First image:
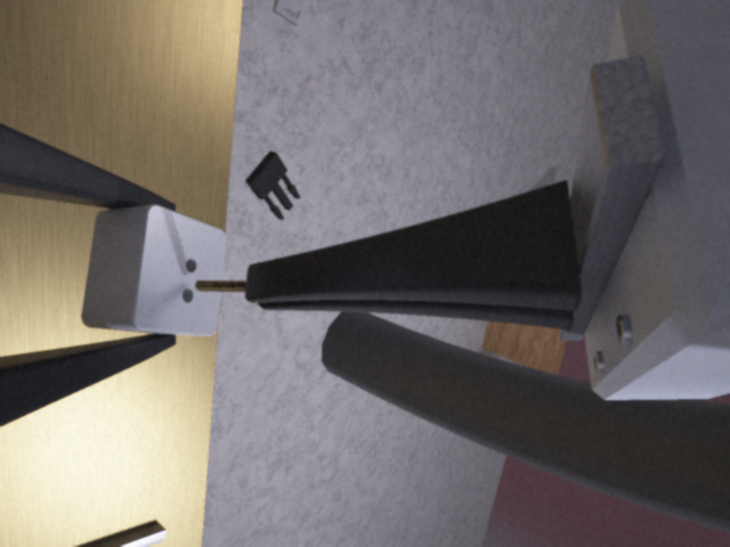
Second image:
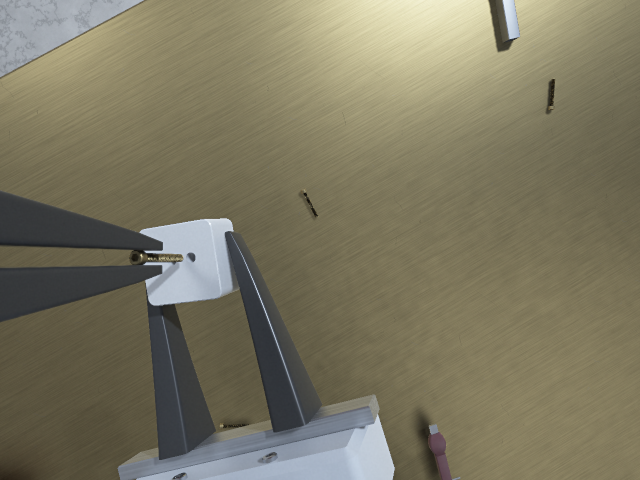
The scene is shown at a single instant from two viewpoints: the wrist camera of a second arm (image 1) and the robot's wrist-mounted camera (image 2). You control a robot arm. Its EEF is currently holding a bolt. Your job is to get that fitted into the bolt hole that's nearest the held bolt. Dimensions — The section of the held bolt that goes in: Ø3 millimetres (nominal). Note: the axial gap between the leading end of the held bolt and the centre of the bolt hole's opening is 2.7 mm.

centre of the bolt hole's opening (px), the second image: (190, 257)
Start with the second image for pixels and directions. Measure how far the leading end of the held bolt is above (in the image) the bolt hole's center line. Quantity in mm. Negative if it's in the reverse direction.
0.6
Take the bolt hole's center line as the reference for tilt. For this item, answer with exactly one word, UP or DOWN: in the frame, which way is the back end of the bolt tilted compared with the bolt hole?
UP
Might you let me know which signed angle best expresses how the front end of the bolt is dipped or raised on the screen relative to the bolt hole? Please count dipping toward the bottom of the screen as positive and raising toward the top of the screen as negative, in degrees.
+6°
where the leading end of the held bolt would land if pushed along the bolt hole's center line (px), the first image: (190, 285)
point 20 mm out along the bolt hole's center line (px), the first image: (251, 295)
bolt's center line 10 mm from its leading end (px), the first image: (232, 286)
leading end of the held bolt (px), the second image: (180, 258)
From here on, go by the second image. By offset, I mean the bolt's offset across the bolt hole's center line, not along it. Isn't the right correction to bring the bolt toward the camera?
Yes
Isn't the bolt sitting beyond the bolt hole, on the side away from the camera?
Yes
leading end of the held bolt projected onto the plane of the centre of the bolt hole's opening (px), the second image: (184, 257)
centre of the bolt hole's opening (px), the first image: (187, 295)
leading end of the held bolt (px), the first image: (198, 285)
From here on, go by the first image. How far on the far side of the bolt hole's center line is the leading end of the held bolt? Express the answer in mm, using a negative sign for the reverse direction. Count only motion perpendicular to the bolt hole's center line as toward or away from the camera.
0.8
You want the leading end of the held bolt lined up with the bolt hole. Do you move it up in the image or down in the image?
down
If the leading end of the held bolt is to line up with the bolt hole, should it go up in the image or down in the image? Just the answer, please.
down
